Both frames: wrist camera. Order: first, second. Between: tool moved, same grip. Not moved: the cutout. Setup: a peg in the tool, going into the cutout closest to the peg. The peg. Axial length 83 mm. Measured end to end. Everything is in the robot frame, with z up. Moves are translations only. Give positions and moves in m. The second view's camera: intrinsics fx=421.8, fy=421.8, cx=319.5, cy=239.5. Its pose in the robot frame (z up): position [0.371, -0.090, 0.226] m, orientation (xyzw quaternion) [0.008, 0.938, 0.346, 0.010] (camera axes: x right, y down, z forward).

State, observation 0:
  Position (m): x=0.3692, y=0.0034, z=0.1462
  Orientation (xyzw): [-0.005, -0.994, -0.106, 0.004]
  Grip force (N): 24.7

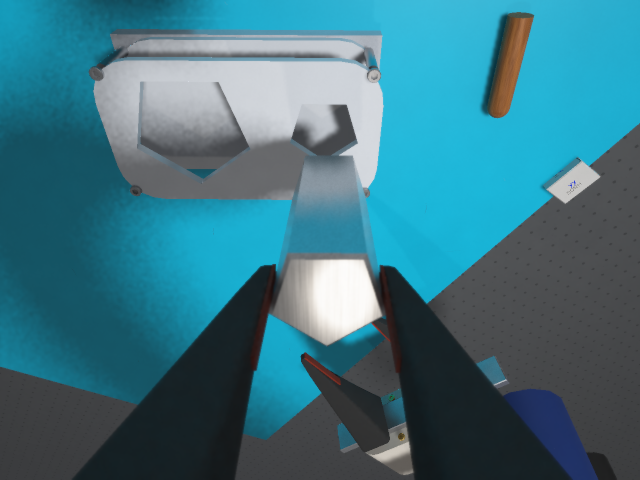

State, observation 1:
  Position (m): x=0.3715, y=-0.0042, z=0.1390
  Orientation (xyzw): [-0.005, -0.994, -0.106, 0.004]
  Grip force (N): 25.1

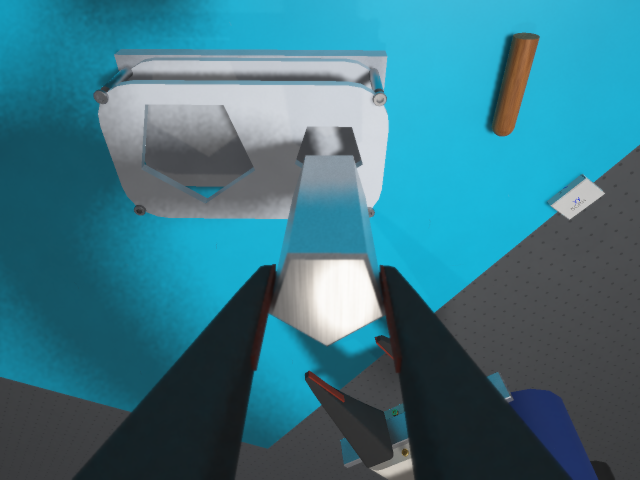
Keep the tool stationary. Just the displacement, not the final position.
x=0.0000, y=0.0000, z=0.0000

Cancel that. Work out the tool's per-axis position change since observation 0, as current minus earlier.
x=0.0023, y=-0.0076, z=-0.0072
